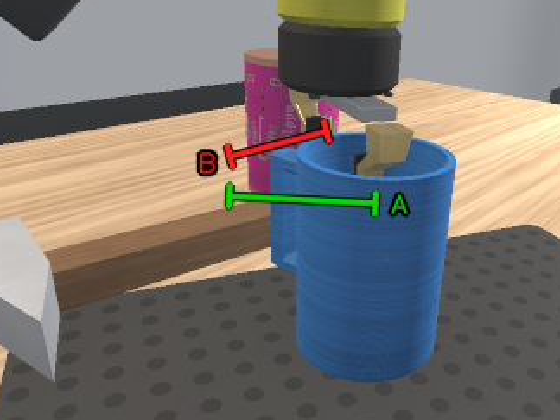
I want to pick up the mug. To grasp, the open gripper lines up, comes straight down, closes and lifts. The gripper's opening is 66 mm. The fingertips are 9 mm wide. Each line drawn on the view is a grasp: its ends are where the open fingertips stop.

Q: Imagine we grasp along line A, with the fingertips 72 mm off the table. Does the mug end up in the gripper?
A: Yes
